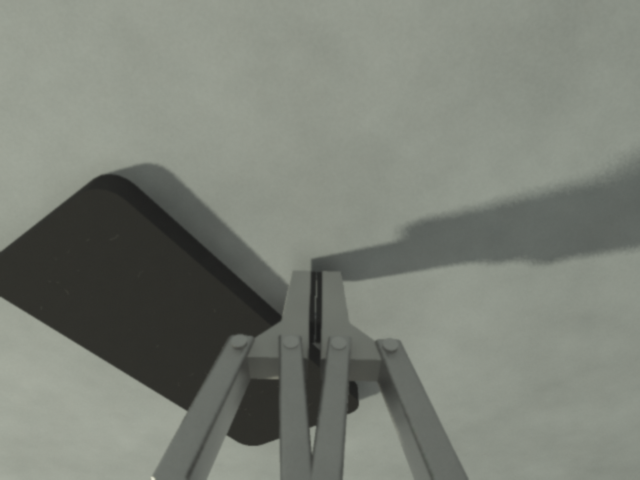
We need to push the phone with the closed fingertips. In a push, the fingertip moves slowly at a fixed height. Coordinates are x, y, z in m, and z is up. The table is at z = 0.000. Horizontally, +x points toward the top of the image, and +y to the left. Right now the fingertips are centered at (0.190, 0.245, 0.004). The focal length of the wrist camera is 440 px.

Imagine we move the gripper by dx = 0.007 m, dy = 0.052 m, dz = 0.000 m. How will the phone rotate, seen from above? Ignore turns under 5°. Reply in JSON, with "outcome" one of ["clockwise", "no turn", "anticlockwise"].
{"outcome": "anticlockwise"}

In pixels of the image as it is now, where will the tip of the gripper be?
(168, 265)

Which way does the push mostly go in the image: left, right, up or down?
left
